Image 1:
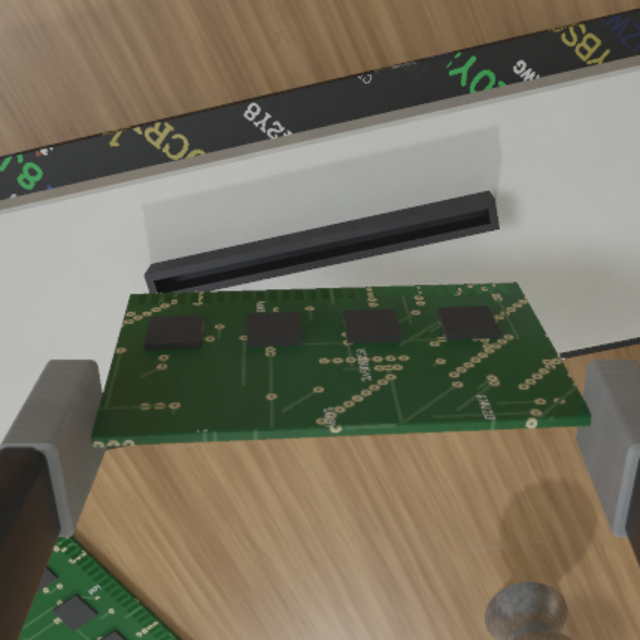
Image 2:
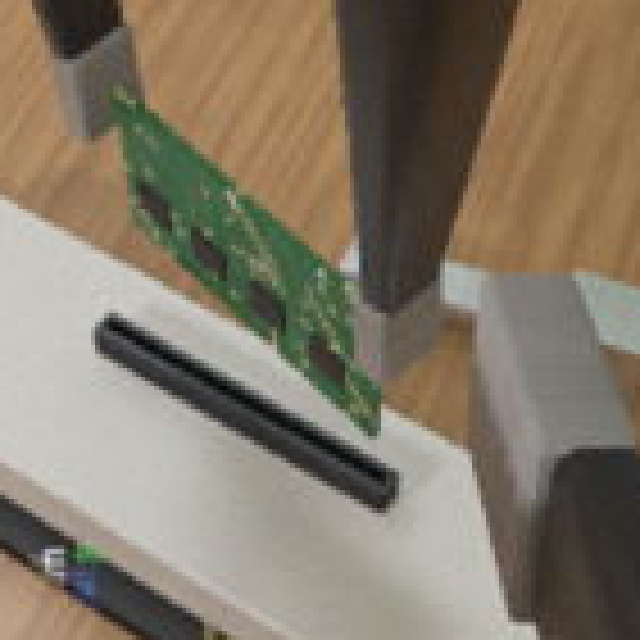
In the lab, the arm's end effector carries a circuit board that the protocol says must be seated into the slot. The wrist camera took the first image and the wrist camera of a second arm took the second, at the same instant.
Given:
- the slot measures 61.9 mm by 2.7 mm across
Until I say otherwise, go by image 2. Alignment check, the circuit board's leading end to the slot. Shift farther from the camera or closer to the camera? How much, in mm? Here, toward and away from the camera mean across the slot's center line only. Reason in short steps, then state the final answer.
Image 2: leading end at (251, 324), slot at (242, 398)
Image 1: leading end at (326, 292), slot at (319, 252)
Let g be the gap along the axis, d the offset away from image 2's camera, and s the offset to the right in image 2
s ≈ 1.3 mm
In image 2 it looks 12.8 mm out along the axis: 0.6 g + 0.8 d = 12.8
In image 1 it looks 6.0 mm out along the axis: 0.28 g - 0.6 d - 0.75 s = 6.0
Solving: g = 22.7 mm, d = -1.0 mm
=> 1.0 mm farther
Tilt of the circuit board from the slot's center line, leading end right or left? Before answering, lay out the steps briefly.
Leading end at (251, 324)
30 mm back along its center line: (246, 227)
If it were straight, that would be at (253, 205)
The difference has a component of 6.8 px left
At about 6.32 px/mm, that's 6.8 / 6.32 = 1.1 mm
Its tail end leans asin(1.1 / 30) = 2° that way, so its leading end points right
=> right
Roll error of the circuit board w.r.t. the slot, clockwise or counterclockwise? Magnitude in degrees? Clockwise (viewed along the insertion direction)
12 degrees clockwise
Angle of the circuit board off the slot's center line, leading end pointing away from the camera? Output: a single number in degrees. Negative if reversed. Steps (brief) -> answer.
Leading end at (251, 324)
30 mm back along its center line: (246, 227)
If it were straight, that would be at (253, 205)
The difference has a component of 20.1 px closer to the camera
At about 4.67 px/mm, that's 20.1 / 4.67 = 4.3 mm
Its tail end leans asin(4.3 / 30) = 8° that way, so its leading end points farther from the camera
=> 8
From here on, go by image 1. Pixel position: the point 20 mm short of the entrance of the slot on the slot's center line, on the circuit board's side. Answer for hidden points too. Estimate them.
(316, 287)
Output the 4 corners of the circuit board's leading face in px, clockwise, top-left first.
(136, 293), (510, 281), (509, 290), (138, 302)
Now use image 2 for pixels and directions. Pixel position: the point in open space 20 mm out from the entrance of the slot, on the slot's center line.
(243, 330)
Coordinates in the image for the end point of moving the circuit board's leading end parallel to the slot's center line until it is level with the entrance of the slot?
(249, 403)
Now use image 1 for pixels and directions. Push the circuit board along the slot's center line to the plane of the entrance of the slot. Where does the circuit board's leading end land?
(328, 251)
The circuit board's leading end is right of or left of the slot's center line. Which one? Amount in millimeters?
1.6 mm right
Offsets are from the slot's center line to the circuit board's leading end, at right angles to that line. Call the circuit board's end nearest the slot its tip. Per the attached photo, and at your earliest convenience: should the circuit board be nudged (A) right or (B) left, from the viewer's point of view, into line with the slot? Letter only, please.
B
